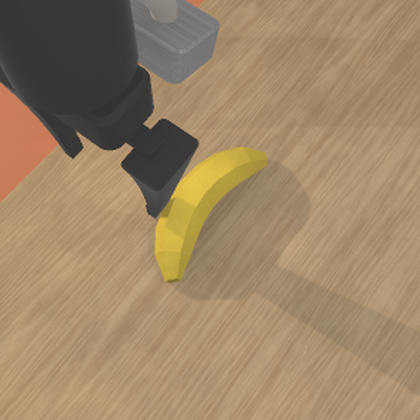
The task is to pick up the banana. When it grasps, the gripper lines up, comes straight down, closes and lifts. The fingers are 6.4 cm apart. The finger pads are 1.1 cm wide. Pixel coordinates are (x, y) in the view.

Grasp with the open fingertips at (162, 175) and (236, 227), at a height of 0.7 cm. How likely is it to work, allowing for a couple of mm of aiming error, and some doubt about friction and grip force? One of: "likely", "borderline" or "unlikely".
likely
